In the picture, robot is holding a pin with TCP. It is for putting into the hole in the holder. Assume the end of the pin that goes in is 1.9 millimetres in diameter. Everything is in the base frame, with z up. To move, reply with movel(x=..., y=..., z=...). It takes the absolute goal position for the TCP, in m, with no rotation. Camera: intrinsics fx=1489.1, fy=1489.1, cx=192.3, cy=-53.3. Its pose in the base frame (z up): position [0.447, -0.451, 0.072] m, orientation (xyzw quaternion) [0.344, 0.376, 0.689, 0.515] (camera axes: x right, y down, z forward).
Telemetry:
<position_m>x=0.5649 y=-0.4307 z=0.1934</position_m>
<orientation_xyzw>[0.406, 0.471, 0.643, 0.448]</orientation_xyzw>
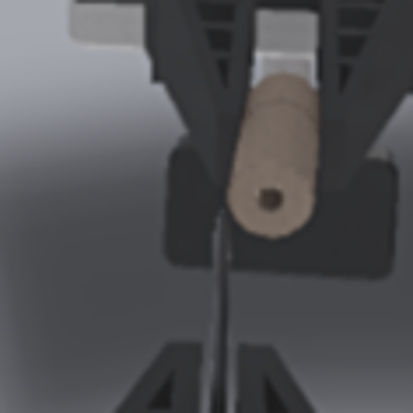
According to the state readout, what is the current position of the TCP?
x=0.5649 y=-0.4307 z=0.1934
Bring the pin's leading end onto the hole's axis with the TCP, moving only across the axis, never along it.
movel(x=0.5623, y=-0.4261, z=0.1984)
